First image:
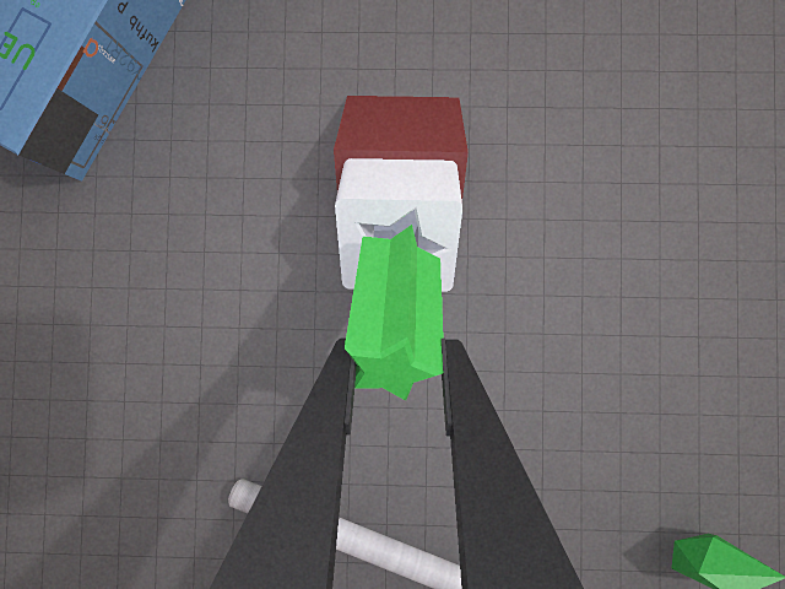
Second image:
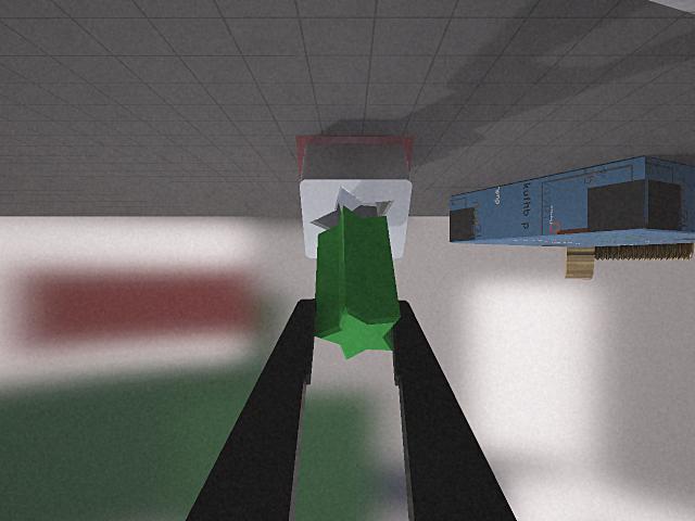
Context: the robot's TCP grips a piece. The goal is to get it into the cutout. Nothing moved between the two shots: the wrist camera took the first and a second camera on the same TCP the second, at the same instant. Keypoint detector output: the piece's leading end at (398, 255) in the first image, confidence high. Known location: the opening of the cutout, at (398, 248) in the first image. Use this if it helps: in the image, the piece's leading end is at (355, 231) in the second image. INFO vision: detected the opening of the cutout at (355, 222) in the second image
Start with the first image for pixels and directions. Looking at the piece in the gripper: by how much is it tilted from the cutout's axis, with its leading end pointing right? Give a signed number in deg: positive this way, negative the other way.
1.0

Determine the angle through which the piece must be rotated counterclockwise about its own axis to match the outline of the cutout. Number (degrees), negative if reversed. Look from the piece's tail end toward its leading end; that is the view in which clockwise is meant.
-0.5

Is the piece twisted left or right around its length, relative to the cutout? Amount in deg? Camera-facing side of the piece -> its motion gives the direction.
0.5 degrees left

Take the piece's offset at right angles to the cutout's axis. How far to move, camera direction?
0.7 mm away from the camera.

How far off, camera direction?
0.7 mm too close to the camera.
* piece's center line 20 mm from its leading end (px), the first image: (394, 314)
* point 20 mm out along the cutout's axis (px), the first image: (395, 305)
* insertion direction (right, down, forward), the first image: [0.03, -0.69, 0.72]
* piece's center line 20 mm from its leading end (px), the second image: (357, 284)
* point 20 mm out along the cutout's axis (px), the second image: (356, 272)
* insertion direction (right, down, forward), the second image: [0.00, -0.69, 0.72]
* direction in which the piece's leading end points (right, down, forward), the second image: [-0.02, -0.69, 0.72]
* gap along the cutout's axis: 3.3 mm
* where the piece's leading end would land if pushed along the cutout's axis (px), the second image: (354, 224)
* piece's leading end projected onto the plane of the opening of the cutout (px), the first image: (398, 246)

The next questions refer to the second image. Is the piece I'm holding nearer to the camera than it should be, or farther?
It's farther than it should be.

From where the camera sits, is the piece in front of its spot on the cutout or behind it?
behind
